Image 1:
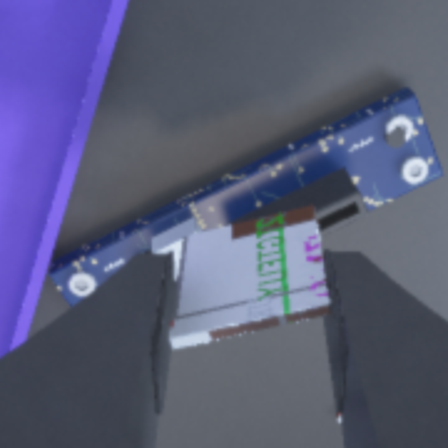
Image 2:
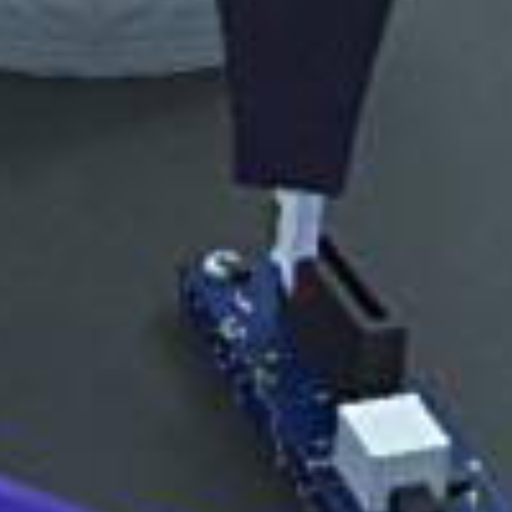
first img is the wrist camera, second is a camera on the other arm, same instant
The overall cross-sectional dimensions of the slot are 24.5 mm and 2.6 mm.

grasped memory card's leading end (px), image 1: (248, 225)
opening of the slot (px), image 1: (300, 234)
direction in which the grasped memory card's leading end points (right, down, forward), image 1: [0.00, -0.56, 0.83]
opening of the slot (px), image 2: (341, 269)
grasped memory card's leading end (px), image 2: (281, 238)
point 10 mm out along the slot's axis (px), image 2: (345, 192)
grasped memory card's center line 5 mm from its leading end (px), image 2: (285, 200)
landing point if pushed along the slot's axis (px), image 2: (278, 311)
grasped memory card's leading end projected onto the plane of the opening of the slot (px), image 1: (243, 206)

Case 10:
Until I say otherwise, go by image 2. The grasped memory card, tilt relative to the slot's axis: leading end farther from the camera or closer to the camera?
farther

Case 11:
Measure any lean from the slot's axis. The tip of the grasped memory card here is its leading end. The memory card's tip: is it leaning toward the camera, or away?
away

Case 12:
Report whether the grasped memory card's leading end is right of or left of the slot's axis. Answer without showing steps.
left

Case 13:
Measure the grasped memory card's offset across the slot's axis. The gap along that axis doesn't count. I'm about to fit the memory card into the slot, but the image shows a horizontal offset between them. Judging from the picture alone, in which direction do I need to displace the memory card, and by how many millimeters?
Right, 7 mm.

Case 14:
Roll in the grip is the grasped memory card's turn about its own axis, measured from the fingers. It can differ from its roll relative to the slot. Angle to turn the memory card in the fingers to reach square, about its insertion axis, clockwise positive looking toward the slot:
+15°

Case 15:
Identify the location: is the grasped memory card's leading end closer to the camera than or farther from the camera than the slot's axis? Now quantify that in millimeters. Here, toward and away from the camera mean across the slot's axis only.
closer, 11 mm

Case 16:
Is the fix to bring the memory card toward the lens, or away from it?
Away from the lens, 11 mm.

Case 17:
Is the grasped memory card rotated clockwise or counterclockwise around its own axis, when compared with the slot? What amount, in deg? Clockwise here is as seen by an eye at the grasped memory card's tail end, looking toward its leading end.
clockwise, 10°

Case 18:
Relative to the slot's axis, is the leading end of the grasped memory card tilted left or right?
left

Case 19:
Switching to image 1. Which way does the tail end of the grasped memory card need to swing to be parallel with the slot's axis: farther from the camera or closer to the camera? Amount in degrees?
closer, 1°
